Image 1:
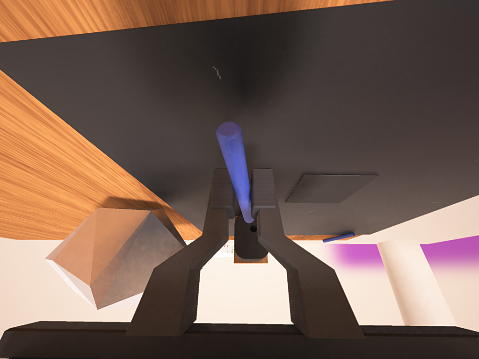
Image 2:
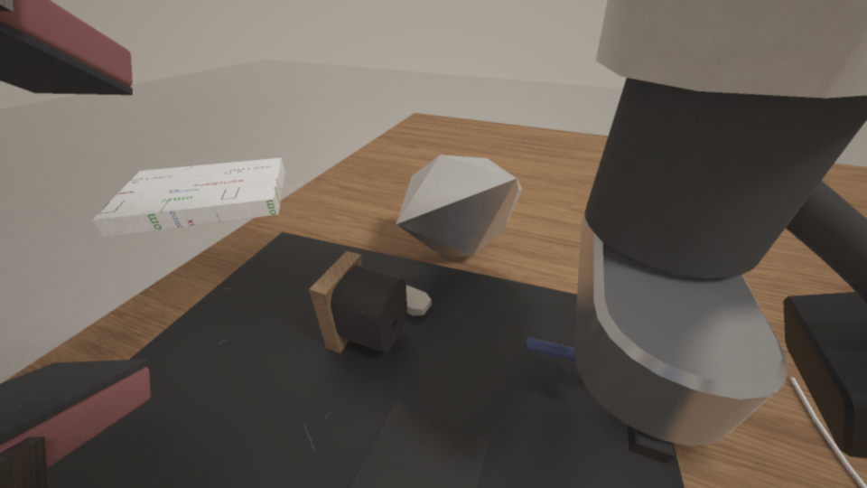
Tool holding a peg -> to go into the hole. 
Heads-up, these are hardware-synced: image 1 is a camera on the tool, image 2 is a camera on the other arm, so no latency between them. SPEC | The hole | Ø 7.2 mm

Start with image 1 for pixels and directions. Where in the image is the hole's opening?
(253, 228)
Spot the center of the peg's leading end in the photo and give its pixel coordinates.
(249, 218)
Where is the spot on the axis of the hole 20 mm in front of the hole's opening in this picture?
(254, 223)
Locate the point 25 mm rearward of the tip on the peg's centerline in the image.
(245, 201)
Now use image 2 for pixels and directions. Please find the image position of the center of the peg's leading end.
(526, 343)
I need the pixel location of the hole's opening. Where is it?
(394, 325)
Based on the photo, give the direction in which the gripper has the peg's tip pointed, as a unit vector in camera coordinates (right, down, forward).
[-0.96, -0.18, 0.20]
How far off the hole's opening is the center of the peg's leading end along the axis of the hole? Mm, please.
72.8 mm
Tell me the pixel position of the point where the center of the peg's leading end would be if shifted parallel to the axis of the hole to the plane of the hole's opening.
(398, 303)
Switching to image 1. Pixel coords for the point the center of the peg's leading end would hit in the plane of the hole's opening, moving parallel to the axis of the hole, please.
(246, 240)
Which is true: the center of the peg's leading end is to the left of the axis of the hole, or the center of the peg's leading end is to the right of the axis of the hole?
Left
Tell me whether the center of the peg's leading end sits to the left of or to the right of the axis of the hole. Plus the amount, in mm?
6.7 mm left
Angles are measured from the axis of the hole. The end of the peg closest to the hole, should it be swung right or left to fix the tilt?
It should be swung left.
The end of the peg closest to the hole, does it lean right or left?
It leans right.
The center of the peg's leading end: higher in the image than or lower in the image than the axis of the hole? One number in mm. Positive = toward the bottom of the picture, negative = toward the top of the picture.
11.2
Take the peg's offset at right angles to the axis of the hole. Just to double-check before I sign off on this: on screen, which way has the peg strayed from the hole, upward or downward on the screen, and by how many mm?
Downward, 11.2 mm
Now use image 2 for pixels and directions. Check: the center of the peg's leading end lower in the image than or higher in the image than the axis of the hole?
Higher
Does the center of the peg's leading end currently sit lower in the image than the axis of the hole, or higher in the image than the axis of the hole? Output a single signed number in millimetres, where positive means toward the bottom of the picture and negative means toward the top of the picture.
-12.1
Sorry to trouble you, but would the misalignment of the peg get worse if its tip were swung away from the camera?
No
